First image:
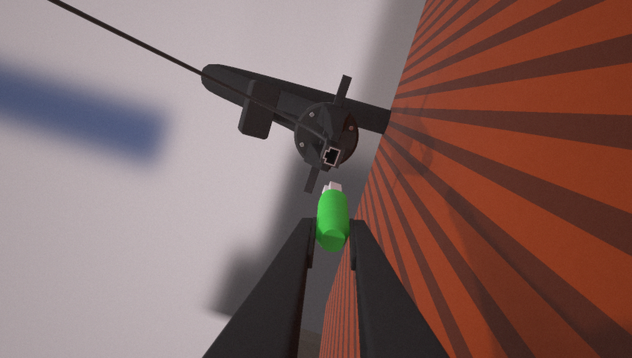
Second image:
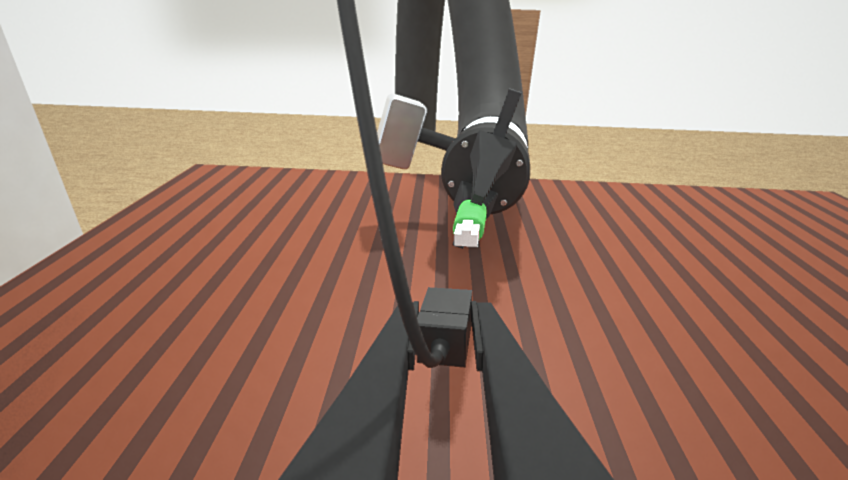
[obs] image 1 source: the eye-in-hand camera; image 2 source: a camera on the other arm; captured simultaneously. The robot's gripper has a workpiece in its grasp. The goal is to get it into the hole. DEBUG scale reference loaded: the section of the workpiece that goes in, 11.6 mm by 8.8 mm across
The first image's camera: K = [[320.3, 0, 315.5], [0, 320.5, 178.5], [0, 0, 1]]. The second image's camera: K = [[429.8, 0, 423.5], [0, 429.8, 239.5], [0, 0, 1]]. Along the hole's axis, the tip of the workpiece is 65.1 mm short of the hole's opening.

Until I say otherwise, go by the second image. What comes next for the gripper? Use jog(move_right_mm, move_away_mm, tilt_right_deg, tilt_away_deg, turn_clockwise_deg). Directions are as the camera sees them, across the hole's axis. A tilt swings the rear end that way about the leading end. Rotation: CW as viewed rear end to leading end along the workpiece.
jog(0.0, 0.0, 0, 0, 0)
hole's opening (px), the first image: (332, 156)
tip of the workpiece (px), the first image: (332, 191)
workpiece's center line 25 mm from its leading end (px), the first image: (332, 211)
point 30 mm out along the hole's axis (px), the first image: (332, 170)
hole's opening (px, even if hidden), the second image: (449, 307)
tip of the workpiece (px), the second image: (465, 240)
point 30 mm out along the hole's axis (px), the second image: (458, 270)
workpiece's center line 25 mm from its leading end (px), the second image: (469, 223)
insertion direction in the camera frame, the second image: [-0.18, 0.37, -0.91]
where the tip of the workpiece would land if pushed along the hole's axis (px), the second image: (449, 307)
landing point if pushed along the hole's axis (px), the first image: (332, 156)
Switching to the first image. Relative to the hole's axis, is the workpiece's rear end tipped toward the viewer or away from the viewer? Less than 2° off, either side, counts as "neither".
neither
